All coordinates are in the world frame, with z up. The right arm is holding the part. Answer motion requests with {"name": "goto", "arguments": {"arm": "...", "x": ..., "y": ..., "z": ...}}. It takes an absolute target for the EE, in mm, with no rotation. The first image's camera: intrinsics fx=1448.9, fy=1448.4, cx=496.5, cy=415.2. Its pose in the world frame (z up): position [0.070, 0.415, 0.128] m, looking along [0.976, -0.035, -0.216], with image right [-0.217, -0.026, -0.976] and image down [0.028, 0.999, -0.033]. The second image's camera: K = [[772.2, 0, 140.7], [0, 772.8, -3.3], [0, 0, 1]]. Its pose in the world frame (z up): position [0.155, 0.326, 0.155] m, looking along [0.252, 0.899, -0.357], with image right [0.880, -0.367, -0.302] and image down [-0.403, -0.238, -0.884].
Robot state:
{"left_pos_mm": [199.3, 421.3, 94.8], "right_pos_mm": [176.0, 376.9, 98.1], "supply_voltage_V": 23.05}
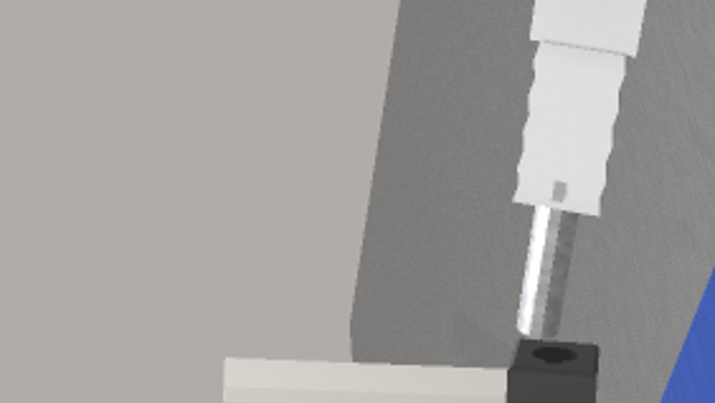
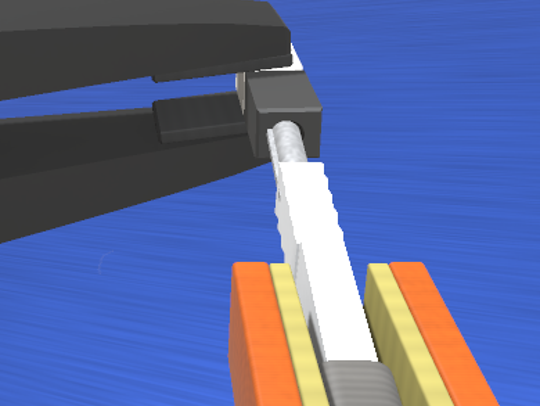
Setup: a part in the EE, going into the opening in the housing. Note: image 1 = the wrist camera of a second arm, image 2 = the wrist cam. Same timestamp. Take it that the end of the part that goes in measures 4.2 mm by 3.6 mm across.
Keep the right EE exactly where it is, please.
{"name": "goto", "arguments": {"arm": "right", "x": 176.0, "y": 376.9, "z": 98.1}}
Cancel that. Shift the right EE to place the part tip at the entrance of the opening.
{"name": "goto", "arguments": {"arm": "right", "x": 177.2, "y": 378.7, "z": 96.1}}
